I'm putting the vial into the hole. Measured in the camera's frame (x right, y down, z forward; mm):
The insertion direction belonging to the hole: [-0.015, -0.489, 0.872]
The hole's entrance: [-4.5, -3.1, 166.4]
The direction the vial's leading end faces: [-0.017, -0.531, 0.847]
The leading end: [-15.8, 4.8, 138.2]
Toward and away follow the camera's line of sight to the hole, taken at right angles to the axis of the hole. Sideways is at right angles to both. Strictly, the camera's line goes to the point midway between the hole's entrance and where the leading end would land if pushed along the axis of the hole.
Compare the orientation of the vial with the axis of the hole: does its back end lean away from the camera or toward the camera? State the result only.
Away

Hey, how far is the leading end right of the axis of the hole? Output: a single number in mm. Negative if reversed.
-12

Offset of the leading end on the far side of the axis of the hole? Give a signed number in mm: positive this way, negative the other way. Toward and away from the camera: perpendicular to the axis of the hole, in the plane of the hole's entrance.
-6
